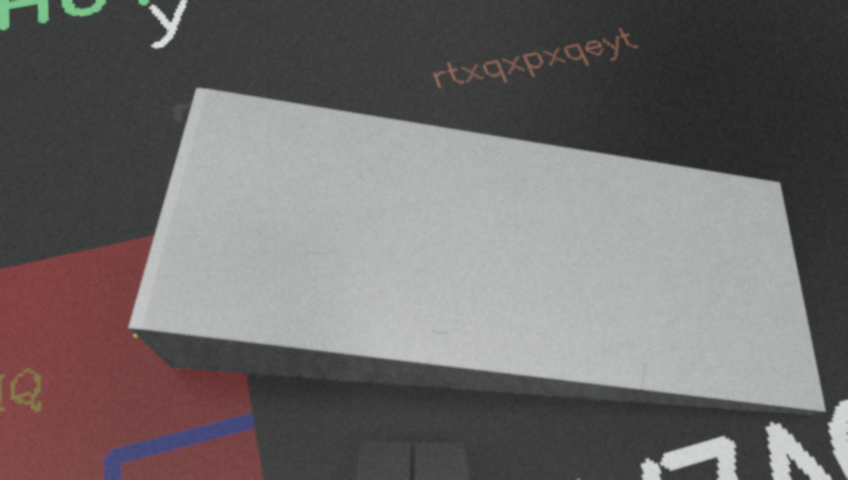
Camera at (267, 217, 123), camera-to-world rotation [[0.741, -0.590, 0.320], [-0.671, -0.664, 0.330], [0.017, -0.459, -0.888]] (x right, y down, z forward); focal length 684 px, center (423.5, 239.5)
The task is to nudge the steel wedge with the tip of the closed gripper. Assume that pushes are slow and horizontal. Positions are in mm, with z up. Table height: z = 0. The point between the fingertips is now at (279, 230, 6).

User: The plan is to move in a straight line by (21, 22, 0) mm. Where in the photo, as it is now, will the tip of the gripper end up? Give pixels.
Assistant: (418, 296)

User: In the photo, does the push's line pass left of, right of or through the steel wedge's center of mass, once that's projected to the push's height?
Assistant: Through it

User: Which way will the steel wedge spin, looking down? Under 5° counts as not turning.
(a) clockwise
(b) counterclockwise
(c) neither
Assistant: c
